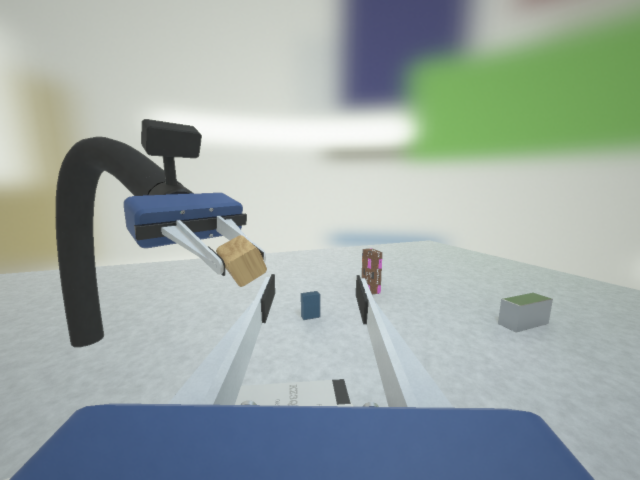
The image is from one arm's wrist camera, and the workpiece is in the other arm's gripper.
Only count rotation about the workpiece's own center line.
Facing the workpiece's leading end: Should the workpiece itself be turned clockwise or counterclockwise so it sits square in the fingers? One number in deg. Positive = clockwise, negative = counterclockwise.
25
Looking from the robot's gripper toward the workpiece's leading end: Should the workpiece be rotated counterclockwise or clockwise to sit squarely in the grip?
counterclockwise
